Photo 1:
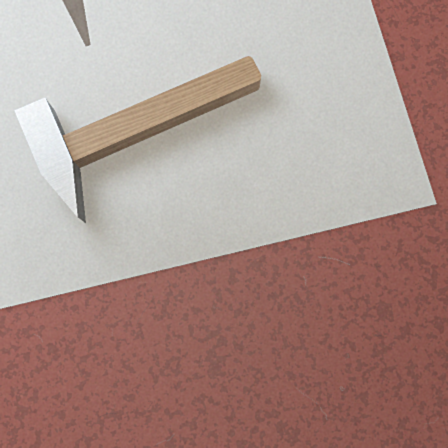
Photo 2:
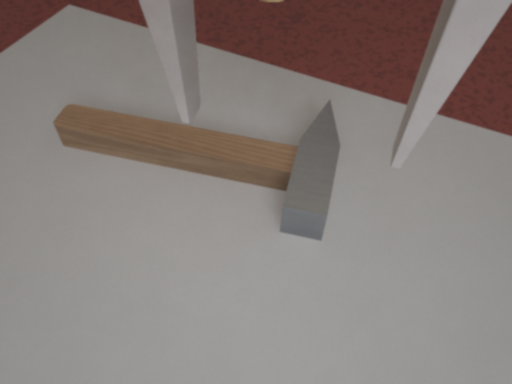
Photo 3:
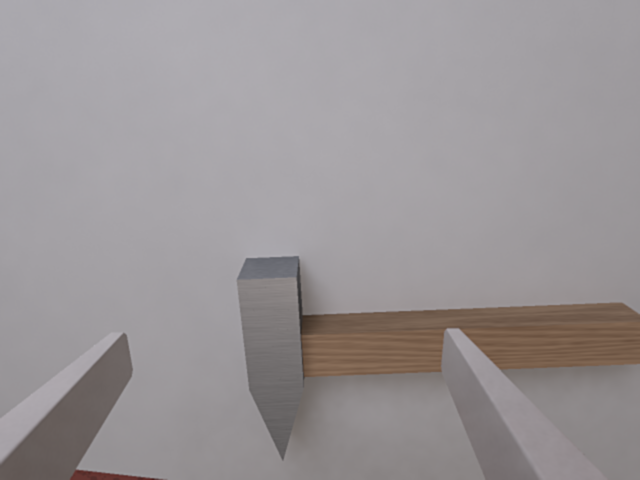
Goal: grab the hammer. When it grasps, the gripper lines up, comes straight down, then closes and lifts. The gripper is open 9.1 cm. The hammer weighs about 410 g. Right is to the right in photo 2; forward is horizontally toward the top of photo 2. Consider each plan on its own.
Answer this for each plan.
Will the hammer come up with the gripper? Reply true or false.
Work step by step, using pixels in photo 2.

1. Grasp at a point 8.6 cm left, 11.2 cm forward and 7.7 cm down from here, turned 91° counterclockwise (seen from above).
Open fingertips: [132, 144] and [180, 65]
Their height above the table: 0.3 cm
Way in: a finger hits the hammer at [134, 131].
Answer: false

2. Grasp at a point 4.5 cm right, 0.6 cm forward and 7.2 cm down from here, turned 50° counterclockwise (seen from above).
Open fingertips: [295, 255] and [411, 184]
Their height above the table: 0.7 cm
Way in: clear.
The fingers overlap it by 1.8 cm from their tips.
They only catch its edge, so the first finger pushes it aside.
Answer: false

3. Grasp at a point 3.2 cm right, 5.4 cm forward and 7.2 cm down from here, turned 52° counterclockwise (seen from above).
Open fingertips: [270, 189] and [376, 130]
Their height above the table: 0.7 cm
Way in: clear.
The fingers overlap it by 1.8 cm from their tips.
They meet a corner or a slope.
That's too steep for friction to hold.
Answer: false

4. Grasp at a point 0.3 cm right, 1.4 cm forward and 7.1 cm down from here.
Open fingertips: [211, 188] and [361, 223]
Their height above the table: 0.8 cm
Way in: clear.
The fingers overlap it by 1.7 cm from their tips.
Width at the pads: 2.6 cm
Once gripped, the pads press on it about 5° from head-on.
Weight: about 410 g
Center of mass: [299, 171], 2.8 cm horizontally from the middle of where it's gripped
The pads can hold that.
Answer: true

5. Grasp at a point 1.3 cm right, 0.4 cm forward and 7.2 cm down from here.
Open fingertips: [227, 203] and [381, 239]
Their height above the table: 0.7 cm
Way in: clear.
The fingers overlap it by 1.8 cm from their tips.
Width at the pads: 2.4 cm
Once gripped, the pads press on it head-on.
Weight: about 410 g
Center of mass: [299, 171], 3.6 cm horizontally from the middle of where it's gripped
The pads can hold that.
Answer: true
